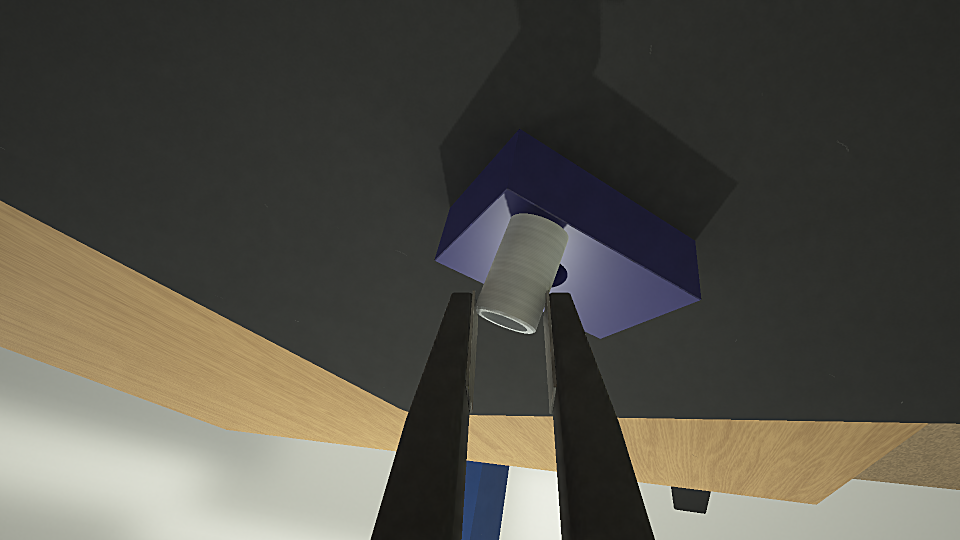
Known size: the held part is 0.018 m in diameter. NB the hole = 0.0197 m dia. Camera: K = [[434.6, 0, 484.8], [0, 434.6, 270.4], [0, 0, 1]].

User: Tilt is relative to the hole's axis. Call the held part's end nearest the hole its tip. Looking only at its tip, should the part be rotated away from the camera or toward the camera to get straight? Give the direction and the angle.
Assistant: Away from the camera, 15°
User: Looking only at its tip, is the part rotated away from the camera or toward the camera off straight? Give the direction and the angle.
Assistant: Toward the camera, 15°
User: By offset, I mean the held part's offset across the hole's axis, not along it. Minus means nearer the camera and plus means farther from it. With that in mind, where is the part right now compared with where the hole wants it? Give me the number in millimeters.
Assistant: -27.5 mm
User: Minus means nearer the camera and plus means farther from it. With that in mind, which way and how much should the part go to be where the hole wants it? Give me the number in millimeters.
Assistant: +27.5 mm
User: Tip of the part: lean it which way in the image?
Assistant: Left
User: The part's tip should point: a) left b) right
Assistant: a
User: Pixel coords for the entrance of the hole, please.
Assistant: [539, 273]
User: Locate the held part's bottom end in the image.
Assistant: [539, 229]
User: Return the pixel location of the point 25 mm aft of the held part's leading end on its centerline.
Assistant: [509, 307]
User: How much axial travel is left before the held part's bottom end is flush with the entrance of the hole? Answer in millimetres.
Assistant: 3.1 mm
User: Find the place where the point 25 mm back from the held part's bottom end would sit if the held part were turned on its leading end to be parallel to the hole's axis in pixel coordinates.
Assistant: [528, 303]
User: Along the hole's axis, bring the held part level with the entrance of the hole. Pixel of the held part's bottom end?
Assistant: [540, 221]
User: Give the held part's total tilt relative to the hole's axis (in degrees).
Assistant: 19 degrees
